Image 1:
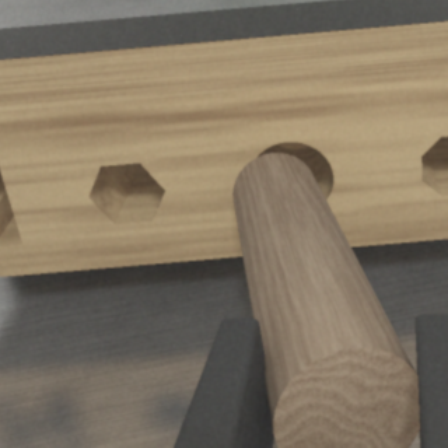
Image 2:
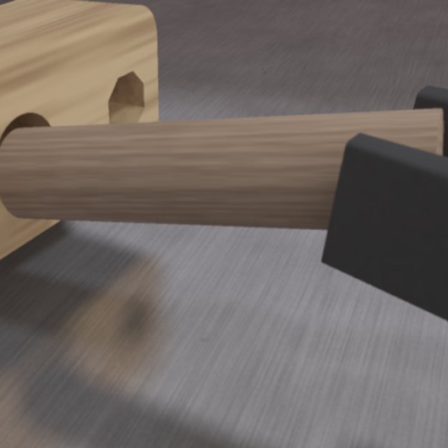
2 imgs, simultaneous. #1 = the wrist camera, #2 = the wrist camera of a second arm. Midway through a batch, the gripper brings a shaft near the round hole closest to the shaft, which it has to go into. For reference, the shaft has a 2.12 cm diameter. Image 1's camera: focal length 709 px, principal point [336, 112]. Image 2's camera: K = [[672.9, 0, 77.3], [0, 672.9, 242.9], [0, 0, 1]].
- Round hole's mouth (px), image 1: [291, 180]
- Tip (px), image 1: [275, 193]
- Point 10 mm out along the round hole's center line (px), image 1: [290, 200]
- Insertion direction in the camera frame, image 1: [-0.03, -0.40, 0.91]
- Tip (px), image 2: [23, 173]
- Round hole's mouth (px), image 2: [26, 157]
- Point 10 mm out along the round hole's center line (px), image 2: [58, 165]
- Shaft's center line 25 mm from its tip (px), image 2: [118, 173]
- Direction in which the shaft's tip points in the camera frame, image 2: [-0.86, -0.05, 0.51]
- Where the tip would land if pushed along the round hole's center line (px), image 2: [15, 171]
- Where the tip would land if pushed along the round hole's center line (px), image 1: [275, 187]

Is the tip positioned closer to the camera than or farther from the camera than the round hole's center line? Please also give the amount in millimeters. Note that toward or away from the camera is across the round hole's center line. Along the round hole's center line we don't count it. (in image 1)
2.6 mm farther

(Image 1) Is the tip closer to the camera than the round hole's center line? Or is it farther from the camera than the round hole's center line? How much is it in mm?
2.6 mm farther

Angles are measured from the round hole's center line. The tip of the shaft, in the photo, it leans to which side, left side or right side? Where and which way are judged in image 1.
left

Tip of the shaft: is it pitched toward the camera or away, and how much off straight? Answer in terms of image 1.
Away, 10°

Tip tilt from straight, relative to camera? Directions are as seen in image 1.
10° away from the camera.

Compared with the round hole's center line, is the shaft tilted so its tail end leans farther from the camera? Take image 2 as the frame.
Yes

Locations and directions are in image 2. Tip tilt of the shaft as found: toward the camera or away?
As found, the tip is tilted 5° toward the camera.
